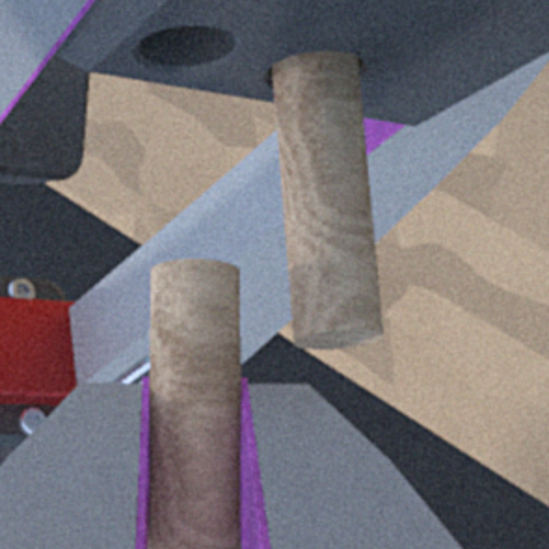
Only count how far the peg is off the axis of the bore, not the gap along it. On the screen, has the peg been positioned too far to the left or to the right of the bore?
It has been positioned too far to the left.
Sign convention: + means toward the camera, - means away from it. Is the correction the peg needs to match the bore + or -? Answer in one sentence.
The correction is +.
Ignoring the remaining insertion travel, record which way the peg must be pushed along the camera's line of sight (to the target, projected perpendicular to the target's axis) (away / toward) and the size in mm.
Toward, 6.3 mm
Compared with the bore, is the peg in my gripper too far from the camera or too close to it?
It's too far from the camera.
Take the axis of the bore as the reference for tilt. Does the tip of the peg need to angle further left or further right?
Further left
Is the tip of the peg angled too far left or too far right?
Too far right
